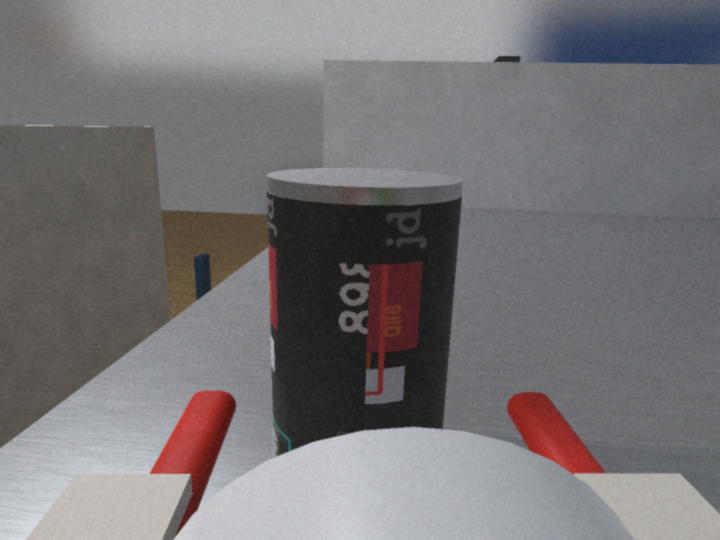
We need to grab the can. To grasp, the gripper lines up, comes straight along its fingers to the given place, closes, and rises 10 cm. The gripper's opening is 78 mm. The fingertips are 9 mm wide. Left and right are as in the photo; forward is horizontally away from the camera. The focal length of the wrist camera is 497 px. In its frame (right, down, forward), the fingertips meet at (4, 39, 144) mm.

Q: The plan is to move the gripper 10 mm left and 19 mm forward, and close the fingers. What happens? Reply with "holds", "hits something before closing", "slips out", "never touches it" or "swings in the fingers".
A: slips out

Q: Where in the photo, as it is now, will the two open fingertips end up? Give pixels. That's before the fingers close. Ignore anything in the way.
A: (221, 370) and (459, 372)

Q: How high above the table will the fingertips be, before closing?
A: 61 mm

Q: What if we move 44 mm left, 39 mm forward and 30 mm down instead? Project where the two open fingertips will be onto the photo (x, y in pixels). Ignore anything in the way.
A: (147, 414) and (353, 415)

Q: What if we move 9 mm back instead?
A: (229, 420) and (514, 421)

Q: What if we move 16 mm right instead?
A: (291, 403) and (558, 404)

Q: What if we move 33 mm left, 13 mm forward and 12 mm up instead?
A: (136, 342) and (391, 344)
